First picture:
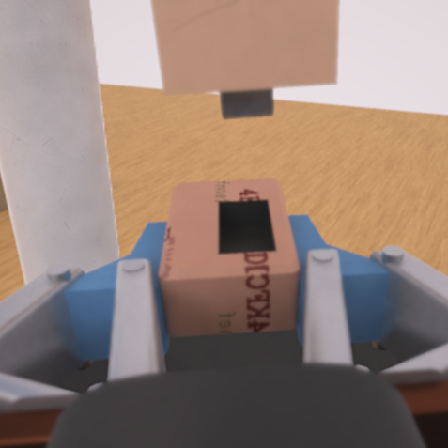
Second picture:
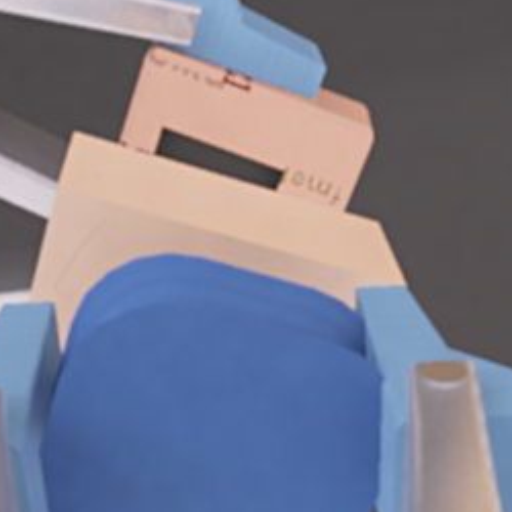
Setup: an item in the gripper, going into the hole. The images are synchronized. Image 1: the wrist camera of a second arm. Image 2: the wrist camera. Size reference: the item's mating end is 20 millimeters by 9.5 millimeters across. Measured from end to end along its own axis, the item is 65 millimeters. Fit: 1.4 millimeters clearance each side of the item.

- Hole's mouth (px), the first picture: (245, 224)
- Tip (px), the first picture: (244, 105)
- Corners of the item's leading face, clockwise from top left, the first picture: (220, 96), (262, 93), (272, 116), (223, 119)
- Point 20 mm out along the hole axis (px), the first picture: (242, 142)
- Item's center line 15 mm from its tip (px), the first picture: (239, 24)
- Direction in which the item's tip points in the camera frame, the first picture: [0.04, 0.87, 0.49]
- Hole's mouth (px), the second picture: (213, 180)
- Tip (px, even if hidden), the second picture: (204, 241)
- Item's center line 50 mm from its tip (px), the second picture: (212, 398)
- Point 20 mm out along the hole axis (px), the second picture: (204, 218)
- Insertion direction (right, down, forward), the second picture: [-0.01, -0.47, 0.88]
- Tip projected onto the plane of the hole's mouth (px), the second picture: (216, 185)
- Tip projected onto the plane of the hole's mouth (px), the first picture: (248, 222)
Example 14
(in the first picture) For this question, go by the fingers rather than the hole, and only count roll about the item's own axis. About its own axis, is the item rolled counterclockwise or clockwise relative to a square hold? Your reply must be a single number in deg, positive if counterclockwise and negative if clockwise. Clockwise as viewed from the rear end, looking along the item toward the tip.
-19.8
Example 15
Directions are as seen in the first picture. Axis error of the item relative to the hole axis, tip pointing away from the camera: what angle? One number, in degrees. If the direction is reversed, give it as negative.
-5.1
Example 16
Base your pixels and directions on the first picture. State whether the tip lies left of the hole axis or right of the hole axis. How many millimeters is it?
Right, 0.8 mm
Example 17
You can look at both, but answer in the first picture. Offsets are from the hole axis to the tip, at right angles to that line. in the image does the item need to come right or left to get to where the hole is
left
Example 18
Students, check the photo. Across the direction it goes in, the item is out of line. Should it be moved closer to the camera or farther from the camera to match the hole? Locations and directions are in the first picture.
Closer
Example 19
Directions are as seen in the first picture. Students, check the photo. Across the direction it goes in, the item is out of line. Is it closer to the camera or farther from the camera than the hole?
Farther
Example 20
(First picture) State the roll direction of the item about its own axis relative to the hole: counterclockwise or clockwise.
Counterclockwise
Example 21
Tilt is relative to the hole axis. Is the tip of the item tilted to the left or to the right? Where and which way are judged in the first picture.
The tip is tilted to the right.
